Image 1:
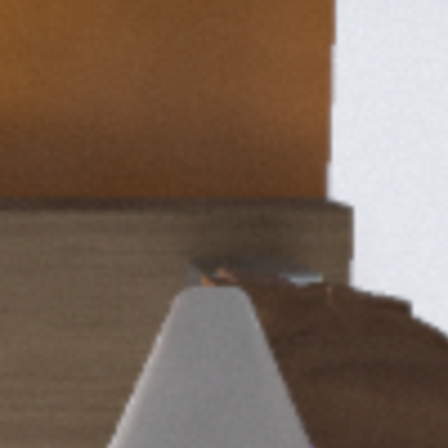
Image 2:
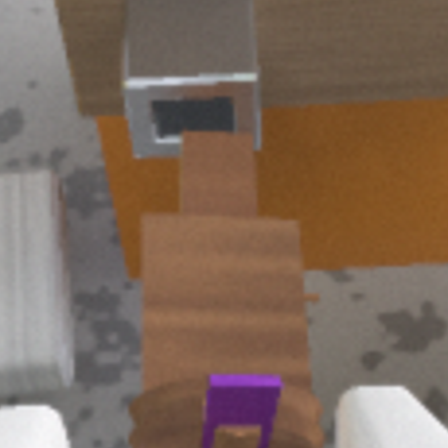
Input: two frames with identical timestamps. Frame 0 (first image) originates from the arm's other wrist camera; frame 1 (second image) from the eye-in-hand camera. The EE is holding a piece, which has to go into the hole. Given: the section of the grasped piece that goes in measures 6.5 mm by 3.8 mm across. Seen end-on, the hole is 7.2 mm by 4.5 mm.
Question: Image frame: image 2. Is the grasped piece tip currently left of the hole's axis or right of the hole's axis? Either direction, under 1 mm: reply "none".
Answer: right
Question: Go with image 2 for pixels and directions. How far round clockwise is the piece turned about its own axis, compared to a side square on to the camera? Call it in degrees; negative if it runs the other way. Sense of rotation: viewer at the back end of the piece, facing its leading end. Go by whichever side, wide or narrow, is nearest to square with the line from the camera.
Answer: 6
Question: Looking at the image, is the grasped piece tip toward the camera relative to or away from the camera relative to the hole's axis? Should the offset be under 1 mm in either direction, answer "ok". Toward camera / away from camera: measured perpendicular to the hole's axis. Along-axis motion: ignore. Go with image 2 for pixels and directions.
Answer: away
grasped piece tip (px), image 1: [246, 288]
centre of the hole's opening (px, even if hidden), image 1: [263, 320]
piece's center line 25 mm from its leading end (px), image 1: [311, 337]
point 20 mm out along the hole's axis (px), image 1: [315, 362]
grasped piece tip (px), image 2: [216, 146]
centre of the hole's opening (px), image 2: [194, 120]
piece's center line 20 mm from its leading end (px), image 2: [222, 317]
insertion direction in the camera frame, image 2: [-0.05, -0.87, 0.48]
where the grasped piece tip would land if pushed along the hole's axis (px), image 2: [216, 145]
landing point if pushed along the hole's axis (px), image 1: [246, 288]
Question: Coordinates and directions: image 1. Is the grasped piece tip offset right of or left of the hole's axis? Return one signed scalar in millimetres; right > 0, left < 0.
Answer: -1.8
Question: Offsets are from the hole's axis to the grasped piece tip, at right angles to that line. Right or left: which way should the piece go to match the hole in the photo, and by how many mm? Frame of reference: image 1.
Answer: Right, 1.8 mm
